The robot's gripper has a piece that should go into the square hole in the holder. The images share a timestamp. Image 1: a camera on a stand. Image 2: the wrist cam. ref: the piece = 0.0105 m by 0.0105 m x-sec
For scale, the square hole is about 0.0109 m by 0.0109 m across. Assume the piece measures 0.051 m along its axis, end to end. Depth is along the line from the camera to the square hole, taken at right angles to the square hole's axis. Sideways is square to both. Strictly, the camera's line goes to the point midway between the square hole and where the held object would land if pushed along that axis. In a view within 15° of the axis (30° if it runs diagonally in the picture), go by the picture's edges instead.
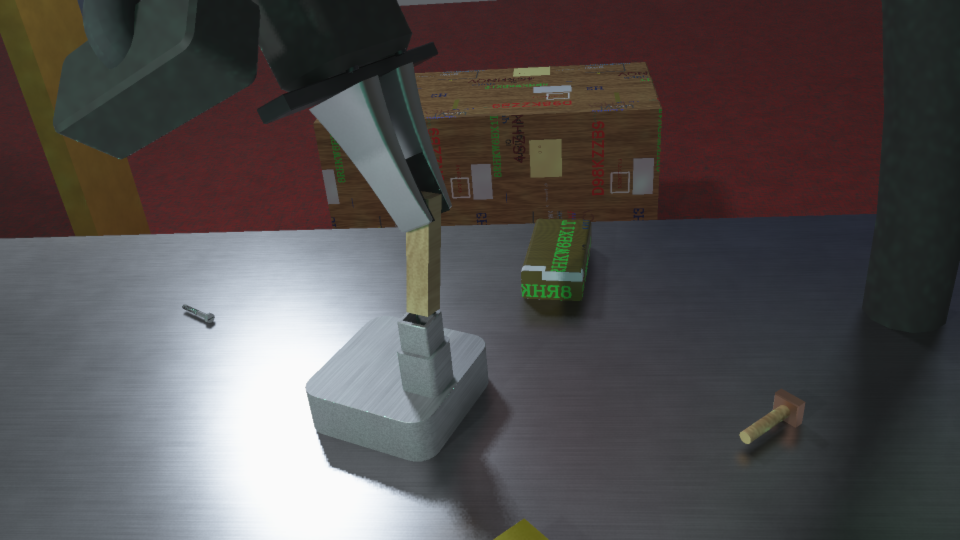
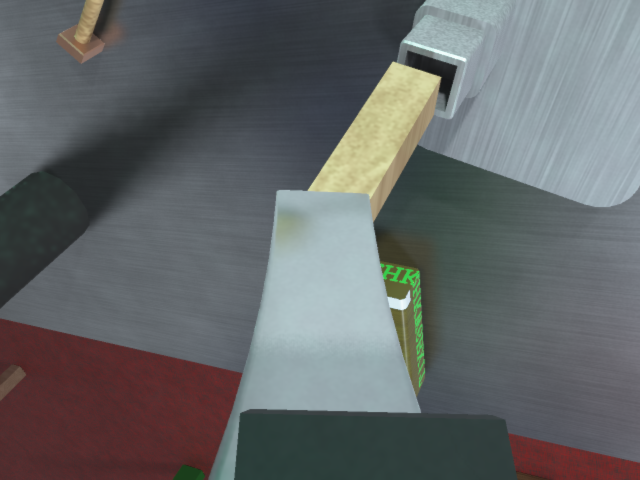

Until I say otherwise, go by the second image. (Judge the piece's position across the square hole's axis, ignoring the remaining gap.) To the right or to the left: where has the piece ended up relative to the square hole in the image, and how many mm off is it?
To the left, 1.2 mm
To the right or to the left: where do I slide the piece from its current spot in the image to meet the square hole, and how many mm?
To the right, 1.2 mm
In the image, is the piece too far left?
Yes
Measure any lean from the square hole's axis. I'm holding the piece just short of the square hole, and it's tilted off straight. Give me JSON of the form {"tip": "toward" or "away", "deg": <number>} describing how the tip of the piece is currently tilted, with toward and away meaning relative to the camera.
{"tip": "toward", "deg": 12}
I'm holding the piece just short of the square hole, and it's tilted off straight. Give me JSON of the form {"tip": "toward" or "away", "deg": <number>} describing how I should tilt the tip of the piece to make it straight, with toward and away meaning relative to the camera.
{"tip": "away", "deg": 12}
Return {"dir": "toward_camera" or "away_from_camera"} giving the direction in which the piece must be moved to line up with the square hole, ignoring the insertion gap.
{"dir": "toward_camera"}
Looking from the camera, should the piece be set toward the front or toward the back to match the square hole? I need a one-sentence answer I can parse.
It should be set toward the front.
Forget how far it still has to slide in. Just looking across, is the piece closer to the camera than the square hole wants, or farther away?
farther away
